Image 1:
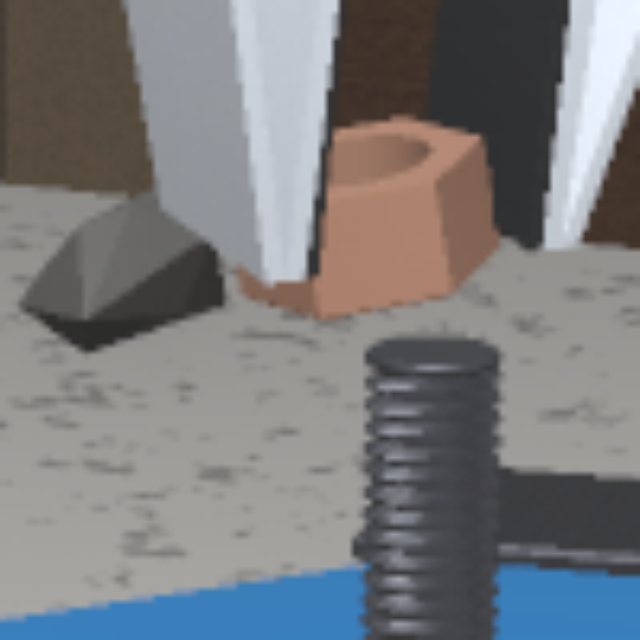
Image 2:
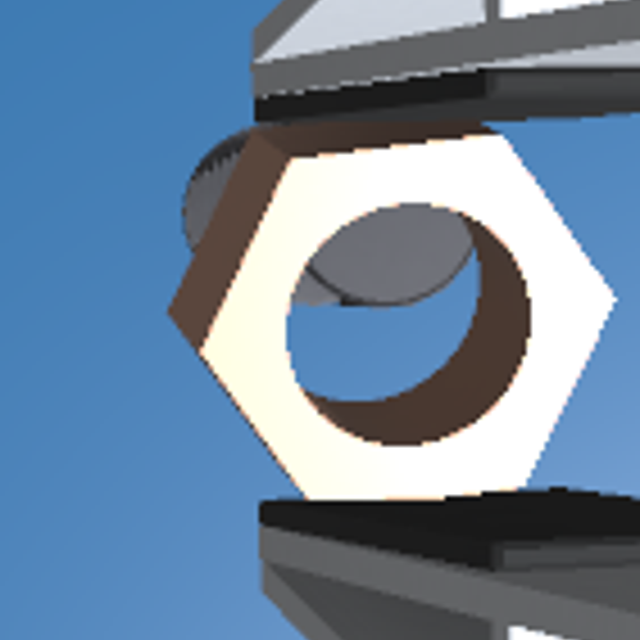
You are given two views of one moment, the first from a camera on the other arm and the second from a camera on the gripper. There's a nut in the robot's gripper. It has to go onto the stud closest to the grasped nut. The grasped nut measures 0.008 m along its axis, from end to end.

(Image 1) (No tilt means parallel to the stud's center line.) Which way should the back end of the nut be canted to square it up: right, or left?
It should be canted right.
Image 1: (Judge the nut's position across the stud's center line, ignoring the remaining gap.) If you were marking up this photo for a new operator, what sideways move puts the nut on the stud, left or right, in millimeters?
Right, 4.4 mm
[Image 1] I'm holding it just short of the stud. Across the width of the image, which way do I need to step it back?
To the right.
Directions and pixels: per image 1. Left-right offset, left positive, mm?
4.4 mm
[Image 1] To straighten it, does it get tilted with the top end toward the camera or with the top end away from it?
Top away
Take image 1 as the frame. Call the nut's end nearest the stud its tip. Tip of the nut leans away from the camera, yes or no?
Yes
